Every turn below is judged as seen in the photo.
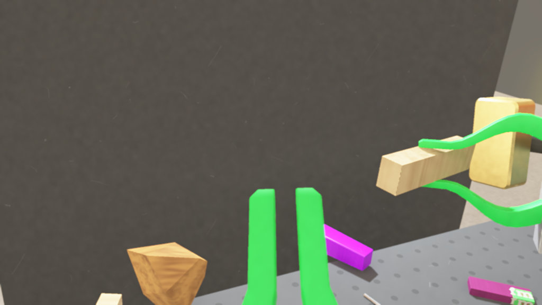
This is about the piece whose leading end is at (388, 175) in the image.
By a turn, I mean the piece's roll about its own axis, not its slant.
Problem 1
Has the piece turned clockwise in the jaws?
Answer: yes

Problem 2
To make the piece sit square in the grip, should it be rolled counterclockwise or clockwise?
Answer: counterclockwise
